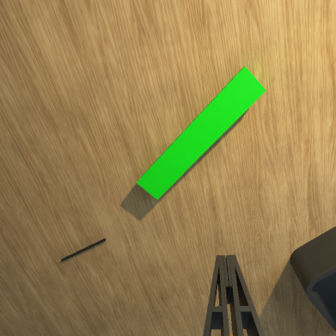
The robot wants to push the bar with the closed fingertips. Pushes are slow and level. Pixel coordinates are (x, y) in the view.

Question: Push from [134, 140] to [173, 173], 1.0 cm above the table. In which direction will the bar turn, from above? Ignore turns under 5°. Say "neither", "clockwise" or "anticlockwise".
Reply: anticlockwise
